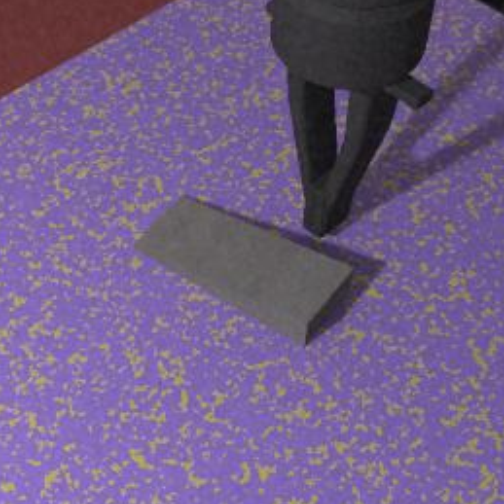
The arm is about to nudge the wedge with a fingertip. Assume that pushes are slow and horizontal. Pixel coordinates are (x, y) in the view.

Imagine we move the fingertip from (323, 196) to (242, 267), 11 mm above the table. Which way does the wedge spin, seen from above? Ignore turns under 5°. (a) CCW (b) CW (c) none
a
